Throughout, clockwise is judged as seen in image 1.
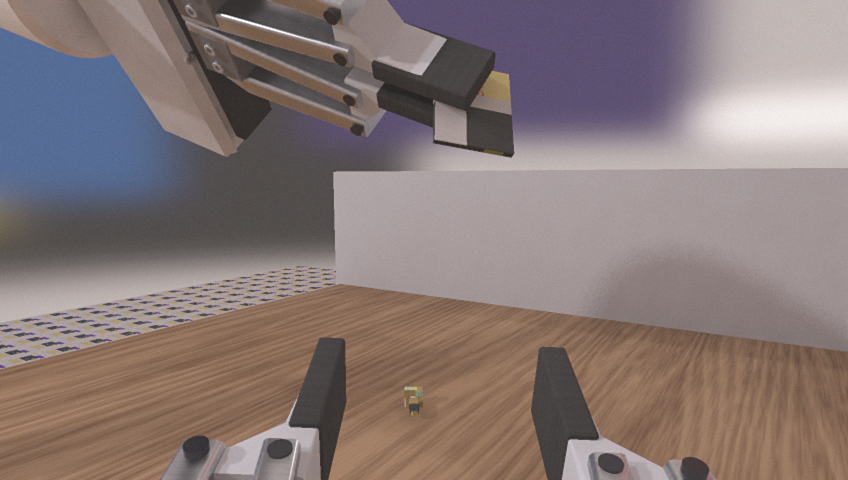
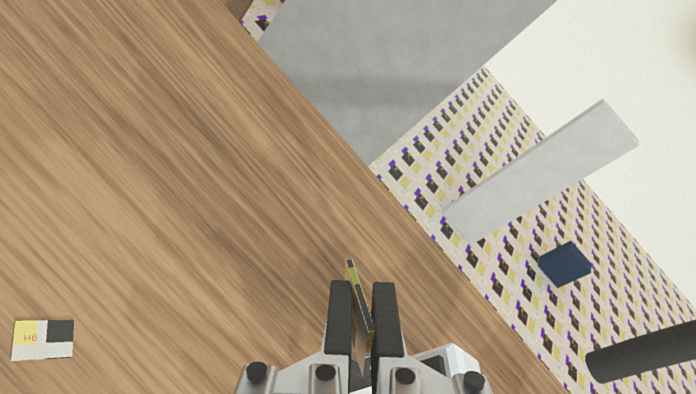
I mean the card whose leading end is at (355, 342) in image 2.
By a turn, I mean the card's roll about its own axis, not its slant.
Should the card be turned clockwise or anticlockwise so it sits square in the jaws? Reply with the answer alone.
anticlockwise
